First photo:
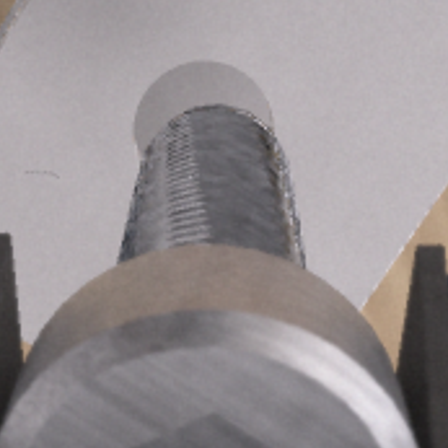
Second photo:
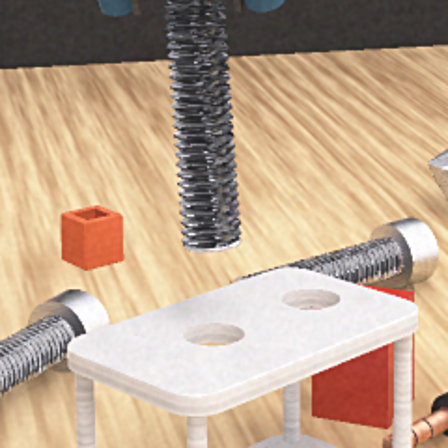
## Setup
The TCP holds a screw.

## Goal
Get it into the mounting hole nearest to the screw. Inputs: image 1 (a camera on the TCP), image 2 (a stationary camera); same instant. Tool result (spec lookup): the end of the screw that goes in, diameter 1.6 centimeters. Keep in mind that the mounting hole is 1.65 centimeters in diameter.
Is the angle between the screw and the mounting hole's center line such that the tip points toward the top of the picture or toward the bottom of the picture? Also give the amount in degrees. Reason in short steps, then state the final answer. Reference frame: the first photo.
Tip at (215, 179)
50 mm back along its center line: (211, 323)
If it were straight, that would be at (251, 326)
The difference has a component of 4.0 px toward the top of the picture
At about 12.55 px/mm, that's 4.0 / 12.55 = 0.3 mm
Its back end leans asin(0.3 / 50) = 0° that way
Answer: 0 degrees

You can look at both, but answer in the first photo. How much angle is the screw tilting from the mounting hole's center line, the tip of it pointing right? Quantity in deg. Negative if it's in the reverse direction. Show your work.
Tip at (215, 179)
50 mm back along its center line: (211, 323)
If it were straight, that would be at (251, 326)
The difference has a component of 40.0 px left
At about 13.12 px/mm, that's 40.0 / 13.12 = 3.0 mm
Its back end leans asin(3.0 / 50) = 3° that way, so its tip points right
Answer: 3

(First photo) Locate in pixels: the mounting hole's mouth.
(203, 131)

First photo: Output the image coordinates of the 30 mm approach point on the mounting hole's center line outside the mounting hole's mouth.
(218, 191)

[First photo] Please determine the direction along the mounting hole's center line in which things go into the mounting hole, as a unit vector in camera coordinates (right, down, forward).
[-0.04, -0.36, 0.93]

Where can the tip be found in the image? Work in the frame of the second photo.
(212, 244)

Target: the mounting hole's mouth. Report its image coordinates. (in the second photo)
(213, 334)

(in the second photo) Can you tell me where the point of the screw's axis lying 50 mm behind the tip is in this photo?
(198, 55)

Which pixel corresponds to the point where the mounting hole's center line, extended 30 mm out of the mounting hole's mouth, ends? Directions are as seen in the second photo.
(212, 224)

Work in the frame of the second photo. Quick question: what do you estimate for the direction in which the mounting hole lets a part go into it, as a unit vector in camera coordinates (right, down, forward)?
[0.01, 0.98, 0.18]

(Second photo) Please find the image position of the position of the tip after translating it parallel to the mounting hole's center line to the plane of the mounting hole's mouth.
(213, 334)

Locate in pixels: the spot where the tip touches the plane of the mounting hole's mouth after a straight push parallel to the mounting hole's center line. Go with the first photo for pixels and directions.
(203, 132)
